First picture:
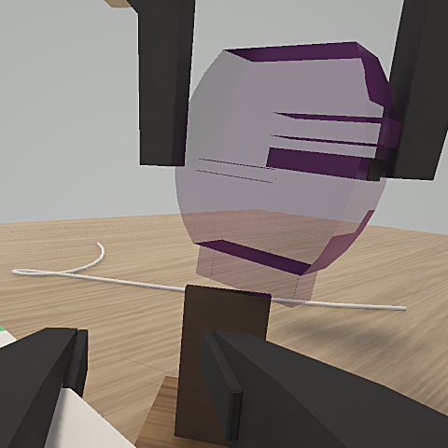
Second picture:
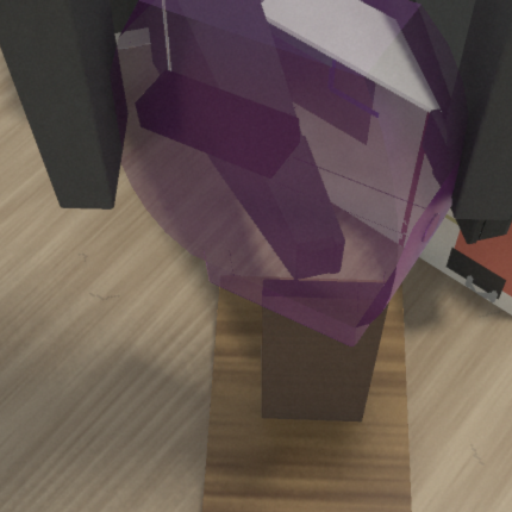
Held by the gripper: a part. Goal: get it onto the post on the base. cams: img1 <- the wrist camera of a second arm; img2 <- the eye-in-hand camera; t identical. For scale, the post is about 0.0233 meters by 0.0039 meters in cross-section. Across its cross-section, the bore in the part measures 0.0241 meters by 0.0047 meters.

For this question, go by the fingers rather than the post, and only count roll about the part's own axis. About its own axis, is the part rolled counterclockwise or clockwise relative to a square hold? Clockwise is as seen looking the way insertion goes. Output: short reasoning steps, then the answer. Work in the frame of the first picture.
Across its leading end, its midline runs from [205, 271] to [302, 304]
Square in the fingers, that would run from [195, 276] to [307, 297]
So it's rolled about 30° clockwise
So: clockwise

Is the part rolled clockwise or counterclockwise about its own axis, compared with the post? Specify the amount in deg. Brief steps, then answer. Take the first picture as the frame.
Across its leading end, its midline runs from [205, 271] to [302, 304]
Matched to the post, that would run from [195, 276] to [307, 297]
So it's rolled about 29° clockwise
So: 29° clockwise

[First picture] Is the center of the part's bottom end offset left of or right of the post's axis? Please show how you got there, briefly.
Leading end at [250, 286], post at [227, 290]
Gap along the axis ≈ 1.4 mm
Pushed straight on, it lands at [249, 291]
Its miss has a component of 21.7 px right
Scale that way ≈ 3.69 px/mm
Offset = 21.7 / 3.69 = 5.9 mm
So: right

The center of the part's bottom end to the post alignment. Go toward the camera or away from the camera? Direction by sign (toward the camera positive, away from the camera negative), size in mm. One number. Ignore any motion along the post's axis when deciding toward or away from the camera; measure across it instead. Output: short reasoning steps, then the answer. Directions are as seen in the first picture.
The first picture: leading end at [250, 286], post at [227, 290]
The second picture: leading end at [294, 292], post at [325, 289]
Let g be the gap along the axis, d the offset away from the first picture's camera, and s the offset to the right in the first picture
s ≈ 5.9 mm
In the first picture it looks 1.8 mm out along the axis: 0.96 g + 0.28 d - 0.01 s = 1.8
In the second picture it looks -1.1 mm out along the axis: 0.59 g - 0.8 d - 0.08 s = -1.1
Solving: g = 1.4 mm, d = 1.8 mm
So: 1.8

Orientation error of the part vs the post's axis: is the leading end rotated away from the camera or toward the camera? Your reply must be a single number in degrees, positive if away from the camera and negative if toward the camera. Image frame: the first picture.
1
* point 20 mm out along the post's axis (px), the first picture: [235, 218]
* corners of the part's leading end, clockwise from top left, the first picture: [194, 273], [216, 268], [311, 300], [292, 308]
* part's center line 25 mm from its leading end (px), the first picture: [268, 195]
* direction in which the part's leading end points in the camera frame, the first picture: [-0.12, 0.95, 0.30]
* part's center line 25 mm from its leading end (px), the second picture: [288, 194]
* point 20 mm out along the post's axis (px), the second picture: [334, 216]
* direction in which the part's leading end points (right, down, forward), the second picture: [0.09, 0.48, 0.87]
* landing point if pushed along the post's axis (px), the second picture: [293, 297]

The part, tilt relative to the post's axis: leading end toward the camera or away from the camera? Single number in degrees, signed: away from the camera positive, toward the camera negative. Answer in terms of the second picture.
-1

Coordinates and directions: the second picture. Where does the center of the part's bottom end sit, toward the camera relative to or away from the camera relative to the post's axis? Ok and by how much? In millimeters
2.3 mm toward

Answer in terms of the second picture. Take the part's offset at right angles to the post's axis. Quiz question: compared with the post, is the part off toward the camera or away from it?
Toward it
